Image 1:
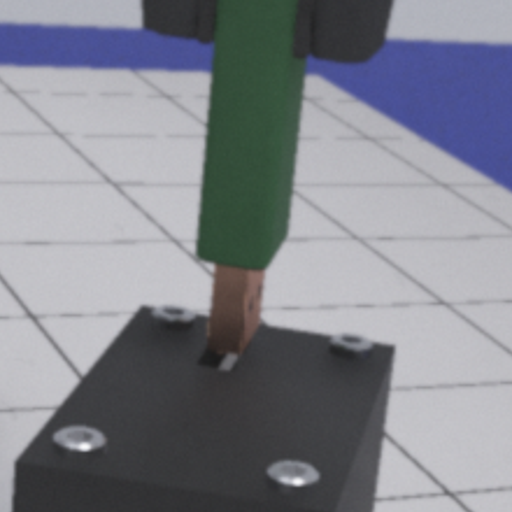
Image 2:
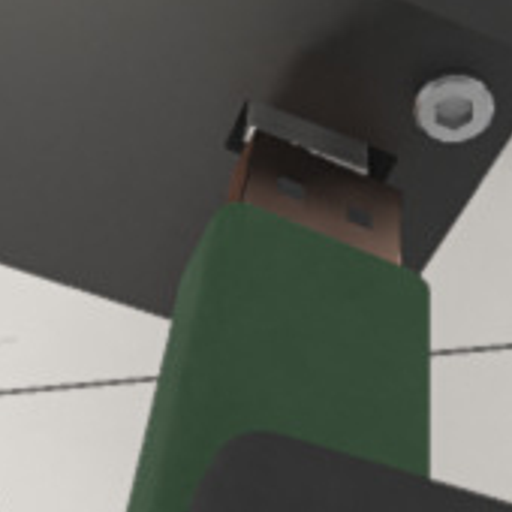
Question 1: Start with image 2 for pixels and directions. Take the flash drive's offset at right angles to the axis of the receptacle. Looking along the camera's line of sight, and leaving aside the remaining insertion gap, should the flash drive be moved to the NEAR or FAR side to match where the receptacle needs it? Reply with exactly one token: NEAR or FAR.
NEAR
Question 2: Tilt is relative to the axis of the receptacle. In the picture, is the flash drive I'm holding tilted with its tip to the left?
No
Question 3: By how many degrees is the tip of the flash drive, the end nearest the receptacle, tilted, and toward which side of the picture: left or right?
3° to the right
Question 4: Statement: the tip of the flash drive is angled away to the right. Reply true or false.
true
